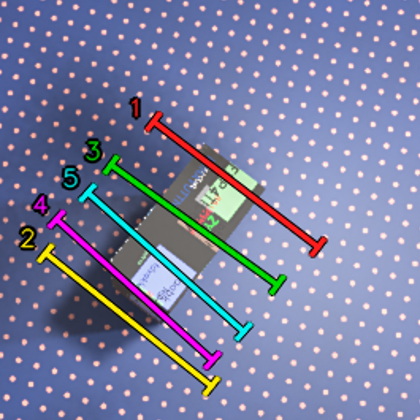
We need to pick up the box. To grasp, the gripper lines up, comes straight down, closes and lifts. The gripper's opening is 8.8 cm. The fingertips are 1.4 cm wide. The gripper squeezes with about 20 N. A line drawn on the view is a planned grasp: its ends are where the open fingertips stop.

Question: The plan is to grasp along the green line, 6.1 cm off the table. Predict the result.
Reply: It's held firmly, and lifts cleanly.
